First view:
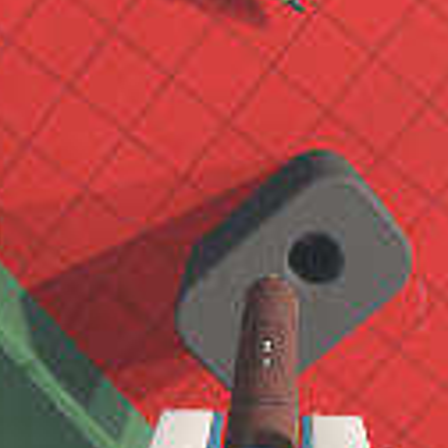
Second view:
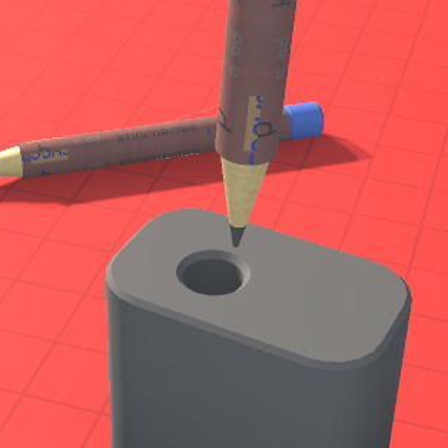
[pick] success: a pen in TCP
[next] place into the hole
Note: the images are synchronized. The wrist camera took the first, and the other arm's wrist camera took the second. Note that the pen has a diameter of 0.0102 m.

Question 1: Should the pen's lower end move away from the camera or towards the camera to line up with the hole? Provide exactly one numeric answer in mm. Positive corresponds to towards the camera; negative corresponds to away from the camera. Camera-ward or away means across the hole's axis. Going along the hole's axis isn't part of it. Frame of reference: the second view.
-9
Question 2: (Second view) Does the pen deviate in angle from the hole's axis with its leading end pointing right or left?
Left
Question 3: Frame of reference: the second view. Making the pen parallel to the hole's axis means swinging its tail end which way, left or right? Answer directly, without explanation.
Left
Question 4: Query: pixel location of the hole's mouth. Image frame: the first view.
(313, 261)
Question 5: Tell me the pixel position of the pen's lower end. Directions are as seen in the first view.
(272, 274)
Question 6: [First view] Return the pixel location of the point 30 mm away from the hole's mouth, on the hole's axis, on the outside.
(322, 294)
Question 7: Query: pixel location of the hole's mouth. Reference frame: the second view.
(213, 272)
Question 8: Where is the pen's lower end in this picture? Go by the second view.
(235, 245)
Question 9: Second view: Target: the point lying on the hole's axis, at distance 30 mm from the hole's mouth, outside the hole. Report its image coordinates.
(217, 133)
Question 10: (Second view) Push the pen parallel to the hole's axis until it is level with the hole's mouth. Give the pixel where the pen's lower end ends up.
(233, 302)
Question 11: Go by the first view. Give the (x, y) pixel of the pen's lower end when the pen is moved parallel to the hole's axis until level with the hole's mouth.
(271, 261)
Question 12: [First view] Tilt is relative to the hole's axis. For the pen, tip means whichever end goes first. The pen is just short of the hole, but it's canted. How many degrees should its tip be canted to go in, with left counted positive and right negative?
+2°
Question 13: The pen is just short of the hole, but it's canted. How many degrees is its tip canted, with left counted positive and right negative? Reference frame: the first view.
-2°
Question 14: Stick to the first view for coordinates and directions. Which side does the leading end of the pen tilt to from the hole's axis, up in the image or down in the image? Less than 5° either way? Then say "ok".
ok
